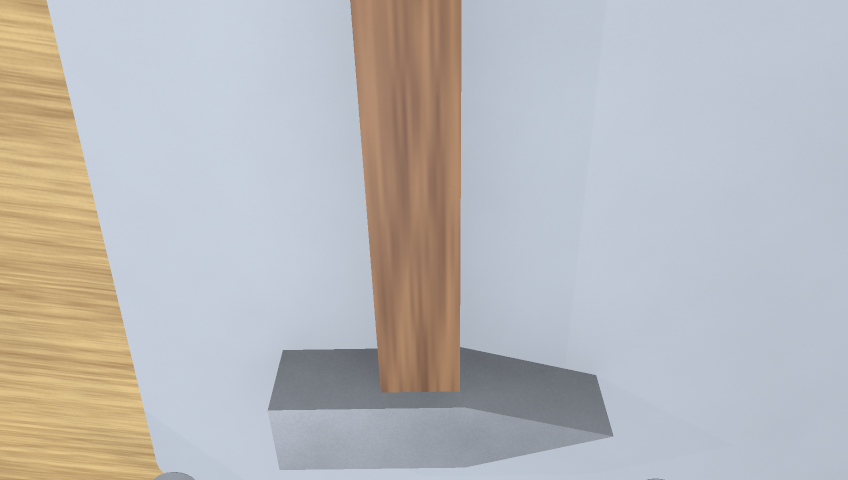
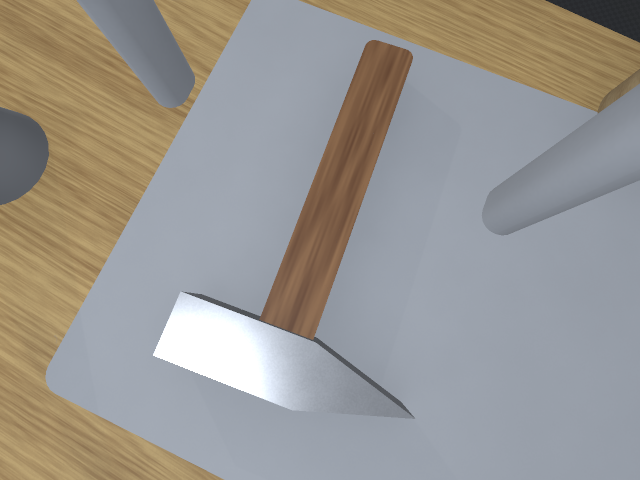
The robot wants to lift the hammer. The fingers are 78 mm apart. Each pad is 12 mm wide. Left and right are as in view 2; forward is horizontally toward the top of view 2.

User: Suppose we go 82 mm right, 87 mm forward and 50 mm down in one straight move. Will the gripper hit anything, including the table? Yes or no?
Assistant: No
